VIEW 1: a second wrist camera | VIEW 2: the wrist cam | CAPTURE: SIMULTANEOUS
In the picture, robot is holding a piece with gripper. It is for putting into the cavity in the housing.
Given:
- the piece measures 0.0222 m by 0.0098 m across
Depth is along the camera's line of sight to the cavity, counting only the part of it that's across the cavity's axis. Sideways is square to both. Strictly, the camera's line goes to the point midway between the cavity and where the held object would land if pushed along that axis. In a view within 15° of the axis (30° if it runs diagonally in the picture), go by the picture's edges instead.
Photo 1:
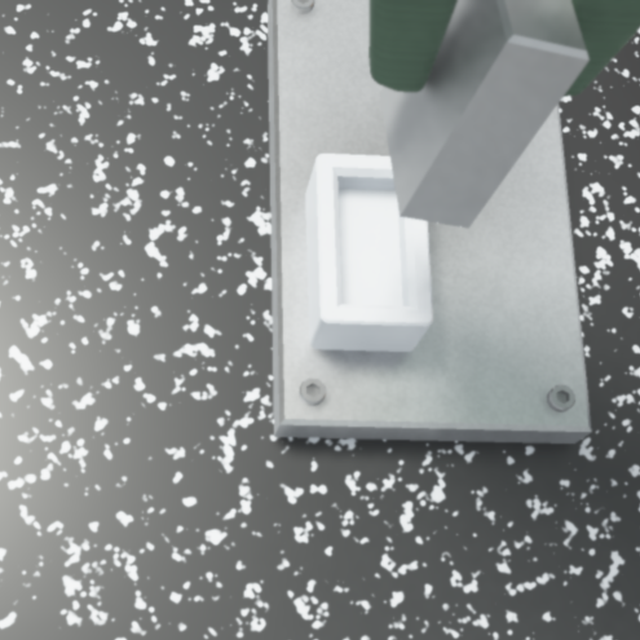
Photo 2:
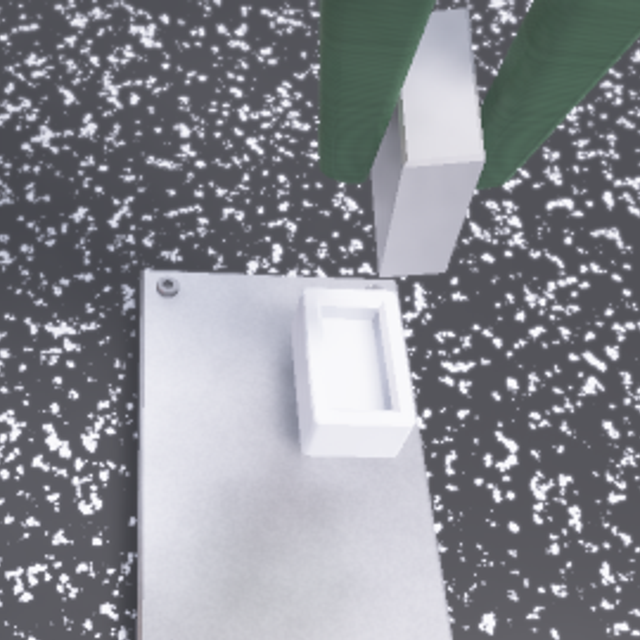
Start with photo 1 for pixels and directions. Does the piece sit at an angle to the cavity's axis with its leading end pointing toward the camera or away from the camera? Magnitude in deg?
Toward, 16.3 degrees

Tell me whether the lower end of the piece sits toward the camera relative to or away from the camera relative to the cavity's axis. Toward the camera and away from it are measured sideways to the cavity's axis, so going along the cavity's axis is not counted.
Toward
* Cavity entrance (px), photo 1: (374, 236)
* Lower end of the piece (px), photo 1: (421, 162)
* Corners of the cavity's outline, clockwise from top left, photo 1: (338, 172), (404, 175), (410, 303), (343, 301)
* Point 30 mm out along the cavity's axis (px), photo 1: (426, 125)
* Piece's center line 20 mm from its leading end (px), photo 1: (496, 36)
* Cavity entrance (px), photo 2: (357, 353)
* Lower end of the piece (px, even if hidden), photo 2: (405, 212)
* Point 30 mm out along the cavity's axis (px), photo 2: (408, 230)
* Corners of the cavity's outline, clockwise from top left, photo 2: (321, 302), (379, 304), (394, 407), (333, 405)
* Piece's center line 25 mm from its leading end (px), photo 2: (433, 97)
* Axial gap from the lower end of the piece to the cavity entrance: 29 mm
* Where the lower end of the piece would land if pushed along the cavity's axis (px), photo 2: (357, 331)
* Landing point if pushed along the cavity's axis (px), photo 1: (371, 263)

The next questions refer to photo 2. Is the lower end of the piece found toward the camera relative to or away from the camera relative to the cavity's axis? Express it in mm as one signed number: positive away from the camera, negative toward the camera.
5

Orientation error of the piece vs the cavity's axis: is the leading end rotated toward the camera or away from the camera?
Away

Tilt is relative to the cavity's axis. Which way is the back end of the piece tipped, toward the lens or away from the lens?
Toward the lens
